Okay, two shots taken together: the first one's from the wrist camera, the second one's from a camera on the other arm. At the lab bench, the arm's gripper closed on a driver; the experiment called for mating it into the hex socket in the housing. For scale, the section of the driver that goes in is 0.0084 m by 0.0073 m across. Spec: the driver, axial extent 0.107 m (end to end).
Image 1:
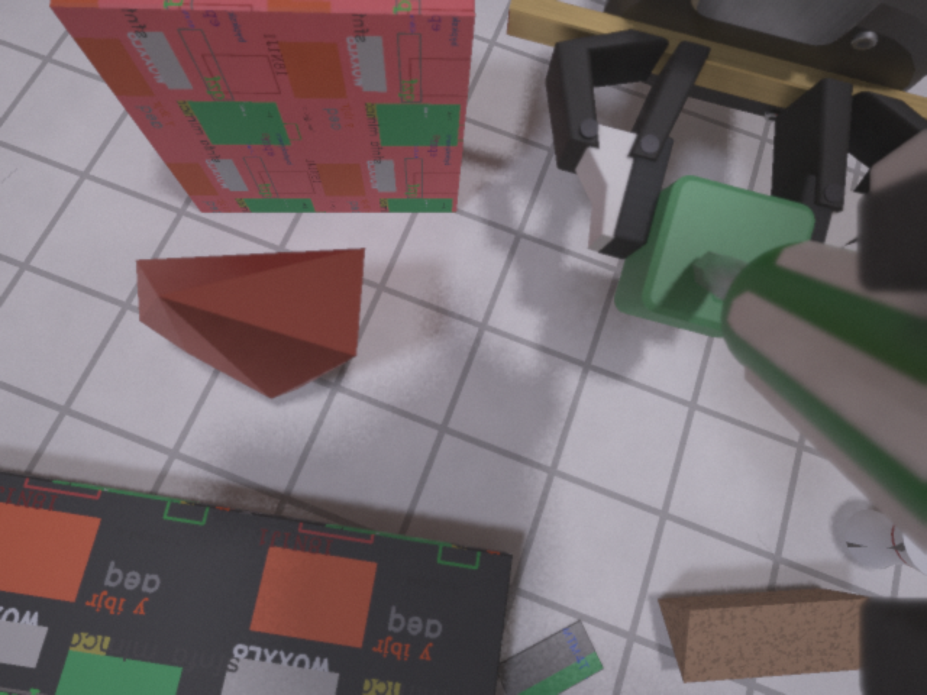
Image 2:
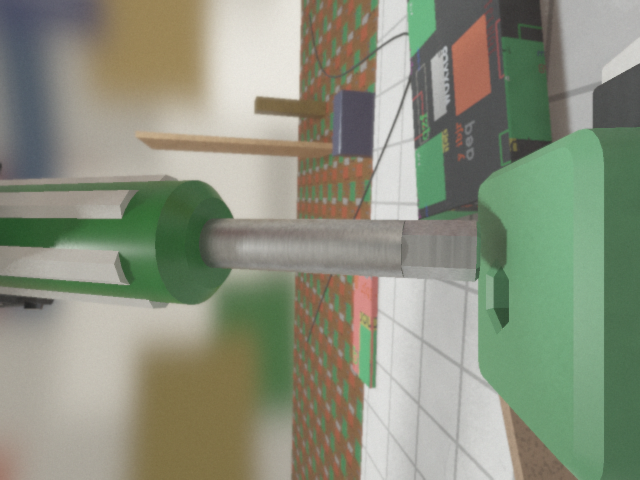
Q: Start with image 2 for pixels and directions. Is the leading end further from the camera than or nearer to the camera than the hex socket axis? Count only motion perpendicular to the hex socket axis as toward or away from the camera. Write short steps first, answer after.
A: Image 2: leading end at [479, 251], hex socket at [496, 296]
Image 1: leading end at [710, 268], hex socket at [730, 284]
Let g be the gap along the axis, d the offset away from image 2's camera, and s the offset downward in image 2
s ≈ -6.1 mm
In image 2 it looks 1.9 mm out along the axis: 0.95 g + 0.31 d + 0.02 s = 1.9
In image 1 it looks -4.0 mm across the axis (down is positive): 0.95 d + 0.31 s = -4.0
Solving: g = 2.9 mm, d = -2.2 mm
Final answer: Nearer
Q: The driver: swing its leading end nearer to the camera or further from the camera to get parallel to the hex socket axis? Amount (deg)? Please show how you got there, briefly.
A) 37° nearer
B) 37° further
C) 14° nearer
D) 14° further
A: Leading end at [479, 251]
50 mm back along its center line: [175, 241]
If it were straight, that would be at [129, 250]
The difference has a component of 36.8 px further from the camera
At about 3.09 px/mm, that's 36.8 / 3.09 = 11.9 mm
Its back end leans asin(11.9 / 50) = 14° that way, so its leading end points nearer to the camera
Final answer: D
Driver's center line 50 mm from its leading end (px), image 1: [810, 321]
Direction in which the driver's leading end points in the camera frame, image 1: [0.12, -0.28, 0.95]
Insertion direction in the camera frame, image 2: [1.00, 0.00, -0.09]
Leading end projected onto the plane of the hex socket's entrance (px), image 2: [501, 251]
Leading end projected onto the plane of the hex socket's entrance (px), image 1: [705, 269]
